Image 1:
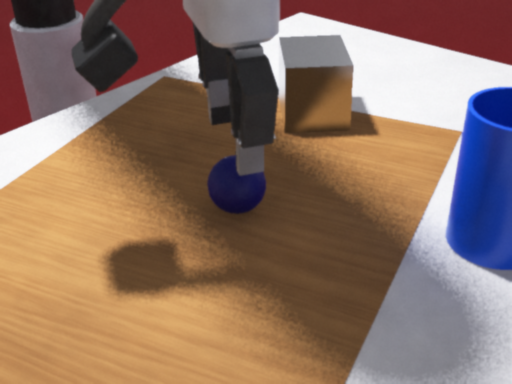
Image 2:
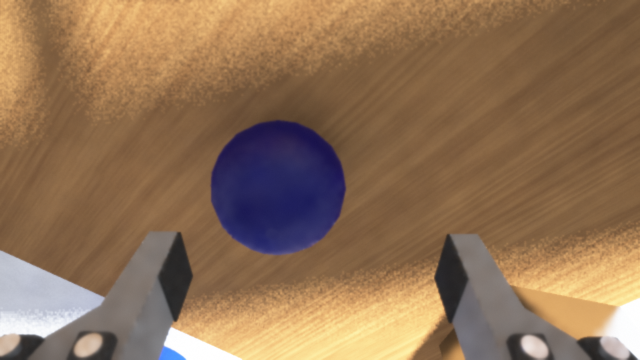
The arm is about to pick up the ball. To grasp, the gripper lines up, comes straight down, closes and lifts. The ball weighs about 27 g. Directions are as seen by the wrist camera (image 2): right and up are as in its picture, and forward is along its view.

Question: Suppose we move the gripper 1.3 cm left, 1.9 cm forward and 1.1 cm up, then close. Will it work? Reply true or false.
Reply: true

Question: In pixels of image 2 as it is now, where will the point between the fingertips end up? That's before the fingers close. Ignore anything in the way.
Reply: (275, 209)
